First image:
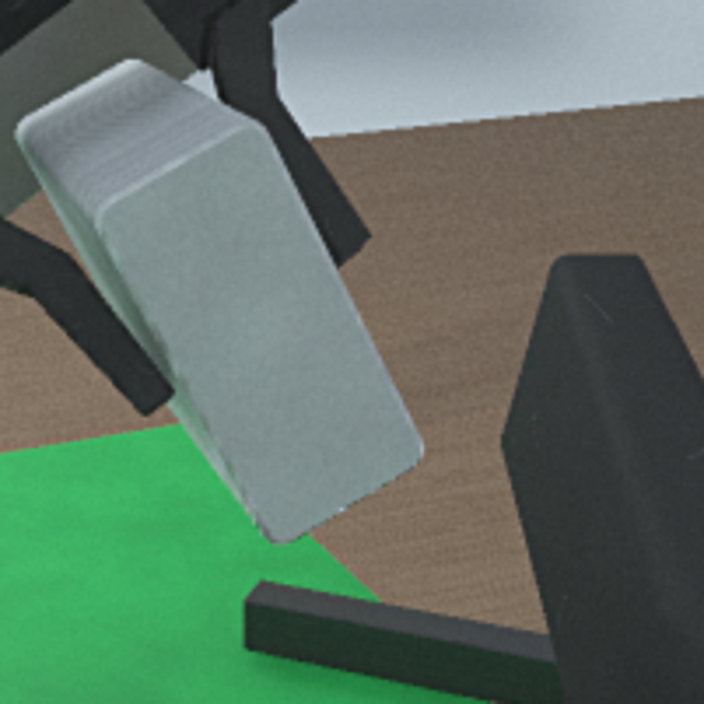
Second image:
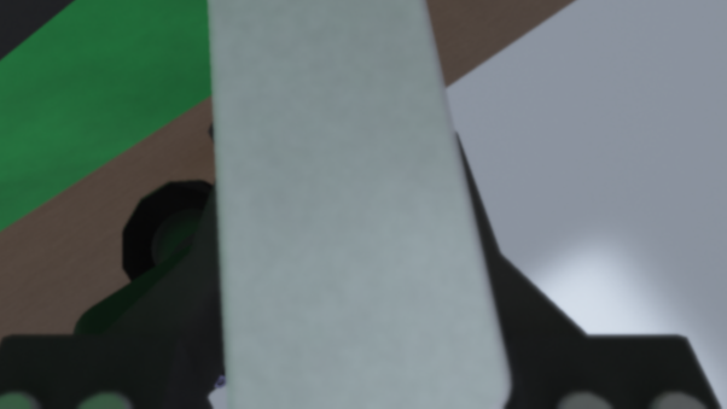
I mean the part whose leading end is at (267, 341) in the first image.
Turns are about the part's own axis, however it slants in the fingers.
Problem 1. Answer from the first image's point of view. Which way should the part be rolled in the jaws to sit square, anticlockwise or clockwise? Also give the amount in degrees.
7.9° anticlockwise
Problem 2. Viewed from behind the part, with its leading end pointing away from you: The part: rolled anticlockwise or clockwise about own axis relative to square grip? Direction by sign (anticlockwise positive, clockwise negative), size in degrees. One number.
+7.9
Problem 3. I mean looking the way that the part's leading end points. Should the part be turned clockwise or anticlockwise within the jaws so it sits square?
clockwise
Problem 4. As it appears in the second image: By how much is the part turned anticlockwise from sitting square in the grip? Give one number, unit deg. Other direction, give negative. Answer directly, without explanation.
+7.9
